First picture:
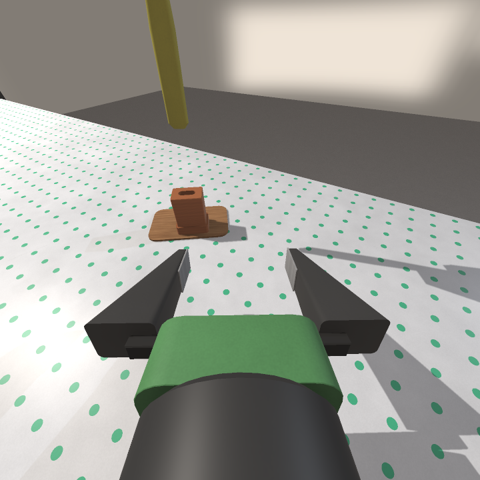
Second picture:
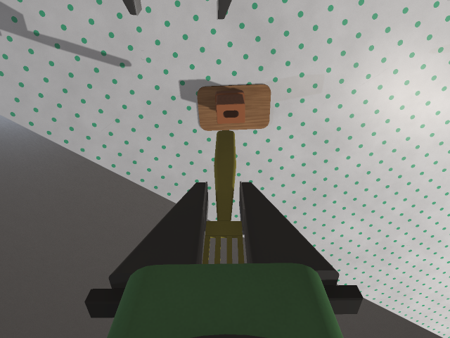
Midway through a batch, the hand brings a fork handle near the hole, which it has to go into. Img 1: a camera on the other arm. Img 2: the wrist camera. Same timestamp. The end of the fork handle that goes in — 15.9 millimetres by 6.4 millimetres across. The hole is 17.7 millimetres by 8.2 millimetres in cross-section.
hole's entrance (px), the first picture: x=186, y=192
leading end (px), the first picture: x=179, y=128
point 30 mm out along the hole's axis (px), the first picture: x=180, y=165
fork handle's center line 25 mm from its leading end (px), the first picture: x=173, y=91
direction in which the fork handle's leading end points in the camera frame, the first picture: [-0.01, 0.72, 0.69]
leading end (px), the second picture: x=225, y=132
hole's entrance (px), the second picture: x=230, y=114
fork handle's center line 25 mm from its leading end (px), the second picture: x=225, y=145
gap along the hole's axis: 64.3 mm
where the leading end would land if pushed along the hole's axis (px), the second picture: x=224, y=108
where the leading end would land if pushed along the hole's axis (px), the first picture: x=192, y=196
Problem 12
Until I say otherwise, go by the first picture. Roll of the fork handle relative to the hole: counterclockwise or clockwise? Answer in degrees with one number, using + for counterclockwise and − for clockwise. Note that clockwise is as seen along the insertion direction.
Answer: -2
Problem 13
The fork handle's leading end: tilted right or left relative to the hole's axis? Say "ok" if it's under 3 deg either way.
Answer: ok
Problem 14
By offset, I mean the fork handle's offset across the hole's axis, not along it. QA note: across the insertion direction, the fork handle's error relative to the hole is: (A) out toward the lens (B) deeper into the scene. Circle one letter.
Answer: A
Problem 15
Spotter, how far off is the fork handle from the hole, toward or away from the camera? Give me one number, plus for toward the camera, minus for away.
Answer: +7.9 mm
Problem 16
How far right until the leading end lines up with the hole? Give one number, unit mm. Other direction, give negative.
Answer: -5.1
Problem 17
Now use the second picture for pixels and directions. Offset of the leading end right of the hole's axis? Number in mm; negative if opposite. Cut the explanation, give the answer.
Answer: -6.2
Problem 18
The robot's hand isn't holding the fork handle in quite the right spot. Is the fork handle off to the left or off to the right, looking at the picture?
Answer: It's off to the left.
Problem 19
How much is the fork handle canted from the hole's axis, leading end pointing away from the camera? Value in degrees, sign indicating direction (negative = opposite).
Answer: 0
